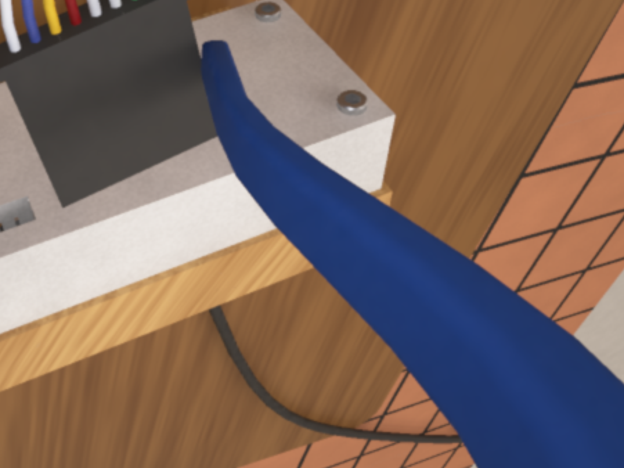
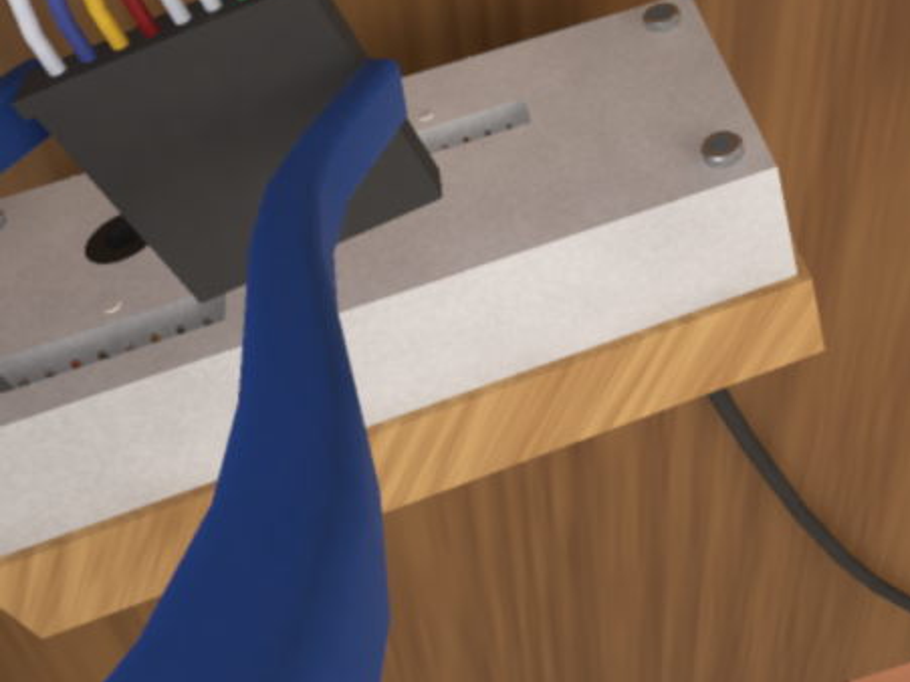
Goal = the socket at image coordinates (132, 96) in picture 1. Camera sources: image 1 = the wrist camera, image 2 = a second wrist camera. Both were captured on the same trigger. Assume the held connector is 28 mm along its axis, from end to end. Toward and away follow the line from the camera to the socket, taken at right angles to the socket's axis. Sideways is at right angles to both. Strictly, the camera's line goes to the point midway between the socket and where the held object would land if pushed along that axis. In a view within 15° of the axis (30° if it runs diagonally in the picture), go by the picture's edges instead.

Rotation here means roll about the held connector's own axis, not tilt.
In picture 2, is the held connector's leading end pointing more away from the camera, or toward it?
away
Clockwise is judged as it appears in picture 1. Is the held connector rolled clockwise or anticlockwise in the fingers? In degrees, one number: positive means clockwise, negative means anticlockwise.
-19
